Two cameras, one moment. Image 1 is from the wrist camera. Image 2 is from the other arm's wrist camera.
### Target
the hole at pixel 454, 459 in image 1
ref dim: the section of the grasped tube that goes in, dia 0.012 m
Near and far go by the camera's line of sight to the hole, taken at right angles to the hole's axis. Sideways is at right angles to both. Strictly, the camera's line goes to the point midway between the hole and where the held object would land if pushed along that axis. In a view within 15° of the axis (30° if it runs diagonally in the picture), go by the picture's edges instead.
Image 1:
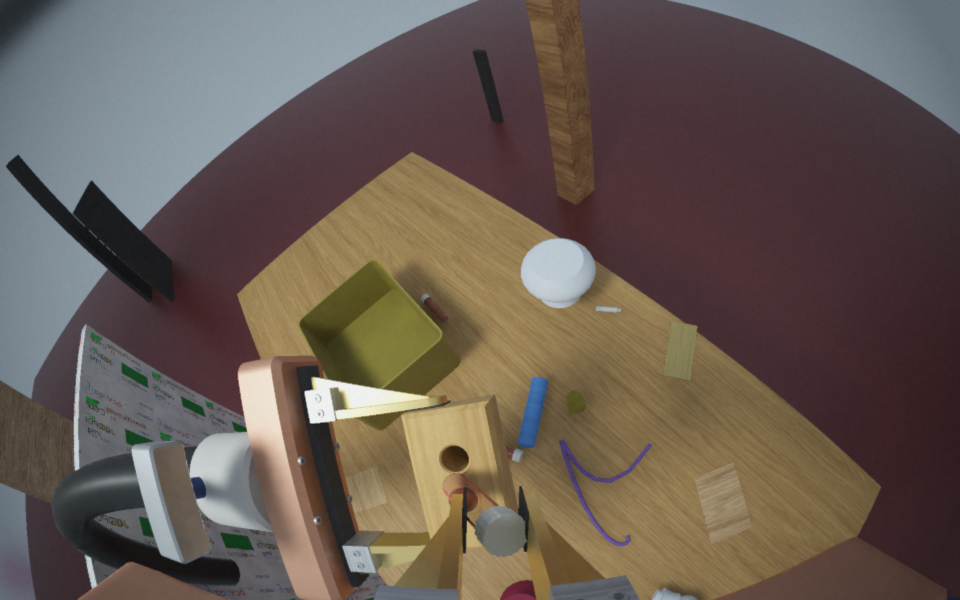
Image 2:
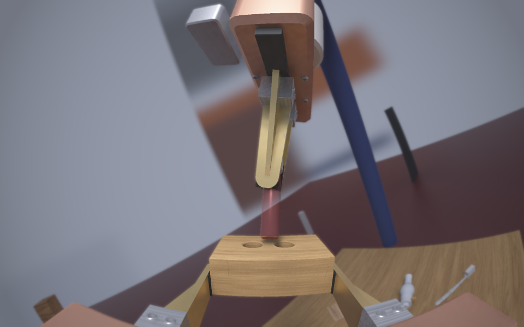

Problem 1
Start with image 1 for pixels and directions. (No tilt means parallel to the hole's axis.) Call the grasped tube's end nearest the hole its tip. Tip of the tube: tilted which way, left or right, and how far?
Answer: 22° to the left
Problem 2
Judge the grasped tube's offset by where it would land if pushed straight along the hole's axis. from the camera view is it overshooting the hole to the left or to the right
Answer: to the right
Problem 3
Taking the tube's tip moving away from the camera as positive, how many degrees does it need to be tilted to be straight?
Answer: -17°
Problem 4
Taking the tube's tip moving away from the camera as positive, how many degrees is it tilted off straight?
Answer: 17°
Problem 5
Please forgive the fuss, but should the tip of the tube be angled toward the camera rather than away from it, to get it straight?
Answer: Yes
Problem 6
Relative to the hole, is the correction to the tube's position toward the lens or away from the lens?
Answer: Toward the lens
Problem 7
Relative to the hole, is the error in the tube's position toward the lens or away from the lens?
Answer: Away from the lens
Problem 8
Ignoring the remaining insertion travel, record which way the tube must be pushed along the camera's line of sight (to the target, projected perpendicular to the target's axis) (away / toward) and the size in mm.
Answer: Toward, 8.5 mm
